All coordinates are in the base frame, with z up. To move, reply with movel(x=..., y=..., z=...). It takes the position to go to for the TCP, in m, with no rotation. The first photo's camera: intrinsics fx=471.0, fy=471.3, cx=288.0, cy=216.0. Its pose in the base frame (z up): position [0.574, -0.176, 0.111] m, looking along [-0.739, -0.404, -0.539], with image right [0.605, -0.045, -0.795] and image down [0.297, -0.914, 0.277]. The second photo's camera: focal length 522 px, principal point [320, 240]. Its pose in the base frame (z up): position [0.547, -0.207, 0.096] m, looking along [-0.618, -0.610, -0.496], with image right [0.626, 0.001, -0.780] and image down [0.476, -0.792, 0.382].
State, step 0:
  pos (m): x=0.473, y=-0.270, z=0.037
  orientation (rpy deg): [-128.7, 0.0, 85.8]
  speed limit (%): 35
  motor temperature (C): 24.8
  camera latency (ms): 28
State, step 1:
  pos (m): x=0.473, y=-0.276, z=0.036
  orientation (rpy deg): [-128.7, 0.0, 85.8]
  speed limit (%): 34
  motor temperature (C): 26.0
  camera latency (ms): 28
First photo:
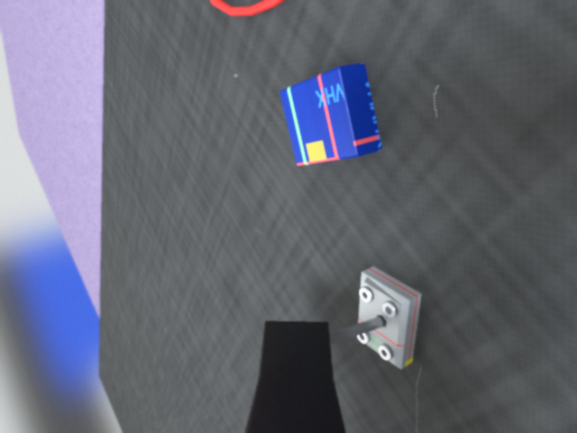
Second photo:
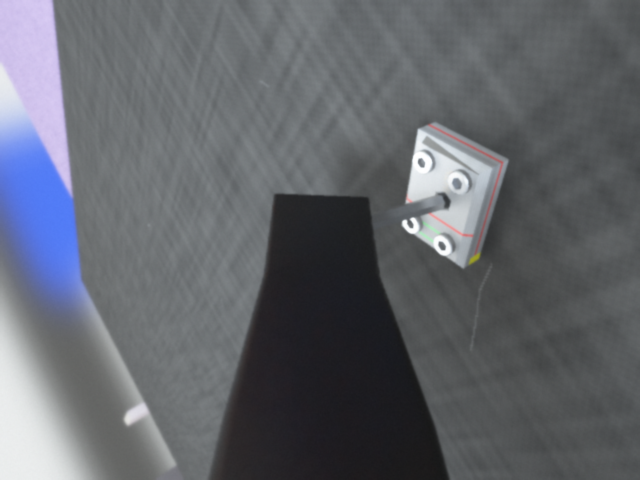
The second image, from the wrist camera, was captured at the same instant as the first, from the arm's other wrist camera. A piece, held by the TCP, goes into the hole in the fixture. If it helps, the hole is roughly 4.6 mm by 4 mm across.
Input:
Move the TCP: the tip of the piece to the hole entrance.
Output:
movel(x=0.473, y=-0.276, z=0.035)

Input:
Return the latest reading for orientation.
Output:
[-128.7, 0.0, 85.8]

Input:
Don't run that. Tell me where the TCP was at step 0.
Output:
x=0.473, y=-0.270, z=0.037

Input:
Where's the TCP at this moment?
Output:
x=0.473, y=-0.276, z=0.036
